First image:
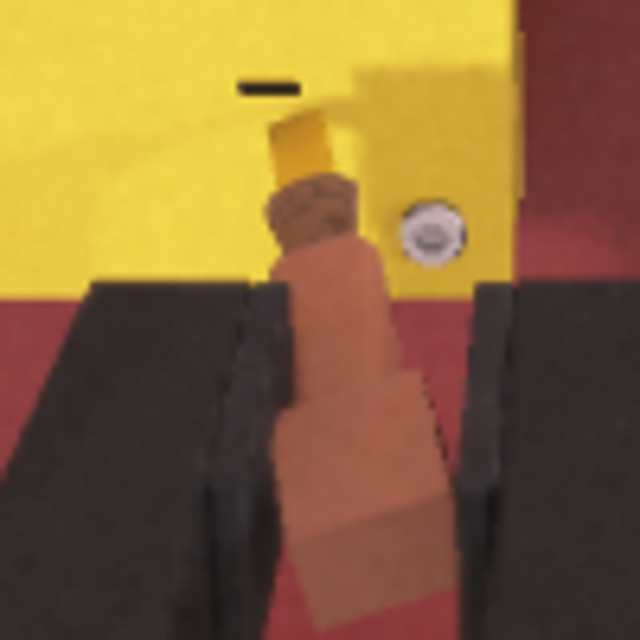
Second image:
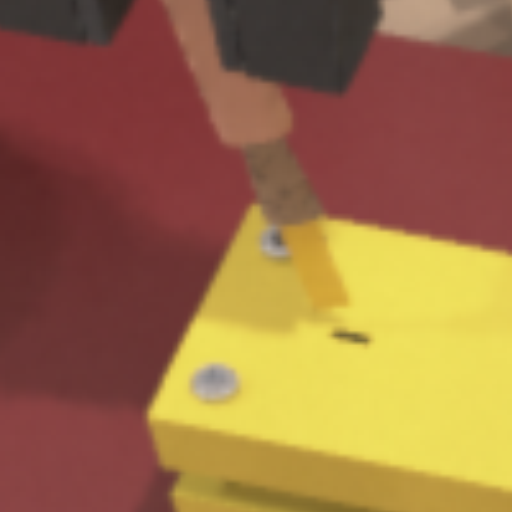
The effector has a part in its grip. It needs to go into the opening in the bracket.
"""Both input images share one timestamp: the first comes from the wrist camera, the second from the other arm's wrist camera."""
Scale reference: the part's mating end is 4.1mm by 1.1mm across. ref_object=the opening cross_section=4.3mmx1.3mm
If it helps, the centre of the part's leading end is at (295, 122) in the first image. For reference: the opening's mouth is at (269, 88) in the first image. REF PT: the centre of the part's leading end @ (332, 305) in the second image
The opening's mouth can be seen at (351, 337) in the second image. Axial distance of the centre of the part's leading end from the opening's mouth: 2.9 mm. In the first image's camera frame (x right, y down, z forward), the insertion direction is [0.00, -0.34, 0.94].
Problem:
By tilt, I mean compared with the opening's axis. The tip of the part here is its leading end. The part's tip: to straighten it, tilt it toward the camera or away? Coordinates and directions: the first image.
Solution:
Toward, by 3.0°.

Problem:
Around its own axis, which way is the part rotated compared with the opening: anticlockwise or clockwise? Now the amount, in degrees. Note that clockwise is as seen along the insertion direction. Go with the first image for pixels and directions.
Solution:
Hard to tell from this view: probably between 4.0° clockwise and 24.0° anticlockwise. I'd look again from closer, or from another side.

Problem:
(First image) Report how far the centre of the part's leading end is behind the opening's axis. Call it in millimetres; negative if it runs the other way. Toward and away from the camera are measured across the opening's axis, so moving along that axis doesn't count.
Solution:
1

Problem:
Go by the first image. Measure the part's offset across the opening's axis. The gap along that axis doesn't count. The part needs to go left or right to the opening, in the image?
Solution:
Left

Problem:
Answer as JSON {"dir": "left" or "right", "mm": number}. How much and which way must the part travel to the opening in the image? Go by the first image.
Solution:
{"dir": "left", "mm": 2}

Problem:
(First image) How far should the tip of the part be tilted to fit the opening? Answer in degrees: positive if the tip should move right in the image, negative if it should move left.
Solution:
+10.1°

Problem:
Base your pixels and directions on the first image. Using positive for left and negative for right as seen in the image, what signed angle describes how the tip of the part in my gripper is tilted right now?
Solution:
10.1°

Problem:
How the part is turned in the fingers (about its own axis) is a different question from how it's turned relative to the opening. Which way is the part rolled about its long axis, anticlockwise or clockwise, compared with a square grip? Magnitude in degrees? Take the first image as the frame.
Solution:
Hard to tell from this view: probably between 7.0° anticlockwise and 35.0° anticlockwise. I'd look again from closer, or from another side.

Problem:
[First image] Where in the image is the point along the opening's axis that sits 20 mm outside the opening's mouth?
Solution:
(234, 216)

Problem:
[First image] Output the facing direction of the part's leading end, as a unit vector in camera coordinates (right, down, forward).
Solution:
[-0.18, -0.34, 0.92]

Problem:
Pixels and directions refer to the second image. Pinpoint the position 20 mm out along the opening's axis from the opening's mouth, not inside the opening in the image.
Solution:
(323, 193)

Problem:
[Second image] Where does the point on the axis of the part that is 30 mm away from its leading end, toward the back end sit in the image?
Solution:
(231, 70)

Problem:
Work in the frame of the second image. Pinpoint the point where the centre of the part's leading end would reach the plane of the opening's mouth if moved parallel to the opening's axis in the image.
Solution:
(336, 324)

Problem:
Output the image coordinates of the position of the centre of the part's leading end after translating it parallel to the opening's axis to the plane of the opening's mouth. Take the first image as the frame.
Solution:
(299, 105)

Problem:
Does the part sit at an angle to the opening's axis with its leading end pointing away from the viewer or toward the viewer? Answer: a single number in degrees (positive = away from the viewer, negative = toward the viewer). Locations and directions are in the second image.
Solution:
-4.5

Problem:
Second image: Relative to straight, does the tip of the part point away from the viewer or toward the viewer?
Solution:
toward
